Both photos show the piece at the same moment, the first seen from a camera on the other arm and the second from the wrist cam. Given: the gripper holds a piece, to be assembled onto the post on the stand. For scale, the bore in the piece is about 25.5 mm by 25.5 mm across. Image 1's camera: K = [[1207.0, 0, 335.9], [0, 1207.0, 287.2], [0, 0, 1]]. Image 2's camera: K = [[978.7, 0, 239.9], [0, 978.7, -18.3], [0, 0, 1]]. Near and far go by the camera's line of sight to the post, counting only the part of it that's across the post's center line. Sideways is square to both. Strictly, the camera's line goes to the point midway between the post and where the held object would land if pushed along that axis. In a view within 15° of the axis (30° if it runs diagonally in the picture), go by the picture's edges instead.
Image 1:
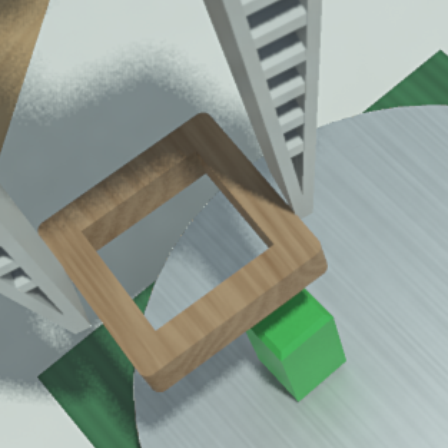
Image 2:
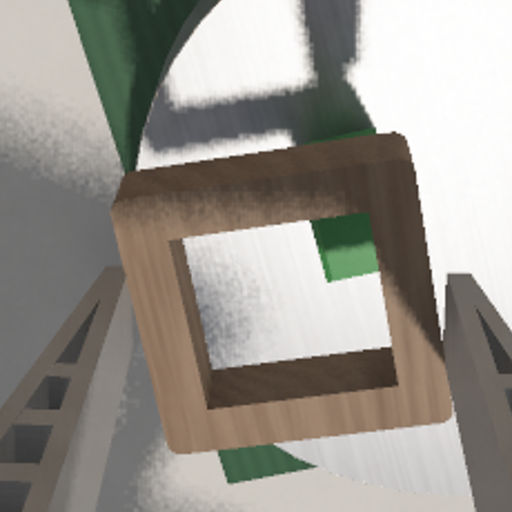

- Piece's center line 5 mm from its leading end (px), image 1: (180, 246)

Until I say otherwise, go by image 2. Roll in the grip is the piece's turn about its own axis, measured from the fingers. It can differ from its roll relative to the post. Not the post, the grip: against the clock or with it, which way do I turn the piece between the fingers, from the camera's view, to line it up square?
with

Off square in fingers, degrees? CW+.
-10°
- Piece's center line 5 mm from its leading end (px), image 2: (285, 299)
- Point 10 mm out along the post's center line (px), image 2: (364, 277)
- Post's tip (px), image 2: (359, 242)

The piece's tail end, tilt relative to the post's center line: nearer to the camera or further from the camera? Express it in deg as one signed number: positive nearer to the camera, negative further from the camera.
+1
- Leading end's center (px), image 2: (285, 278)

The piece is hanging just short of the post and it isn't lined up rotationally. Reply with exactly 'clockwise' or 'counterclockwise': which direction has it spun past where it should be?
clockwise

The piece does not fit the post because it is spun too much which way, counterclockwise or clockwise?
clockwise
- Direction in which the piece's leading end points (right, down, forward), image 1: [0.14, 0.42, 0.90]
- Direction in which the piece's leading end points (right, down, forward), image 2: [0.05, -0.26, 0.96]
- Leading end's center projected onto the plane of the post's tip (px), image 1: (213, 308)
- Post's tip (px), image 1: (284, 313)
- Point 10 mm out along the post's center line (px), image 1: (276, 293)

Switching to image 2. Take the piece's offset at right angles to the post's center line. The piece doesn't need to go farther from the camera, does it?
Yes, it does.

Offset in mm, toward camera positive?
9.3 mm
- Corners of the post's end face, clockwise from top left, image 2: (316, 219), (385, 203), (401, 264), (332, 279)
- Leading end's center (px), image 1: (187, 258)
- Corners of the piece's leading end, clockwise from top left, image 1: (49, 248), (214, 132), (332, 268), (157, 397)

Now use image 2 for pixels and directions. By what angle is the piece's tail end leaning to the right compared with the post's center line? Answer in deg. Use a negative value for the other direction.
-1
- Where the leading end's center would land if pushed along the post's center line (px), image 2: (284, 195)

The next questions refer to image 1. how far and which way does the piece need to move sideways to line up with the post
12.4 mm right

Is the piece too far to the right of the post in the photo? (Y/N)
N
